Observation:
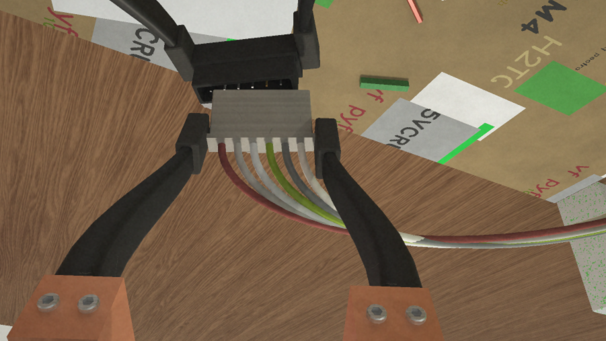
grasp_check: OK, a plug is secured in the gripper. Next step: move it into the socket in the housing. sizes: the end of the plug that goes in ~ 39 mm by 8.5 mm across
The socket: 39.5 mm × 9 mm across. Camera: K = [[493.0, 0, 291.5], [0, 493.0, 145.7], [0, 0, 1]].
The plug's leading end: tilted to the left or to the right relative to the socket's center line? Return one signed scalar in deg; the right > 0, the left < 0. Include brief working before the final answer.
Leading end at (261, 96)
20 mm back along its center line: (261, 135)
If it were straight, that would be at (258, 135)
The difference has a component of 2.6 px to the right
At about 2.6 px/mm, that's 2.6 / 2.6 = 1.0 mm
Its back end leans asin(1.0 / 20) = 3° that way, so its leading end points to the left
Answer: -3

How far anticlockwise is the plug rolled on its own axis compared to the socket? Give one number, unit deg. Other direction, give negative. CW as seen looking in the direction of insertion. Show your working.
Across its leading end, its midline runs from (213, 96) to (309, 96)
Matched to the socket, that would run from (215, 102) to (309, 90)
So it's rolled about 11° clockwise
Answer: -11

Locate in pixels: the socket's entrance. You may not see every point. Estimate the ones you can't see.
(245, 90)

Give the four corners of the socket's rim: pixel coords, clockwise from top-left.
(196, 87), (290, 78), (293, 93), (202, 102)

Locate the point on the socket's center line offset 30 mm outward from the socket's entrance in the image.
(238, 149)

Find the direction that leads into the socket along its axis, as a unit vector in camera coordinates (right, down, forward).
[0.02, -0.81, 0.59]

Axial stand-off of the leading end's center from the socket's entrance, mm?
3.6 mm

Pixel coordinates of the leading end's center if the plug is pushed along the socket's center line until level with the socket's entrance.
(262, 89)
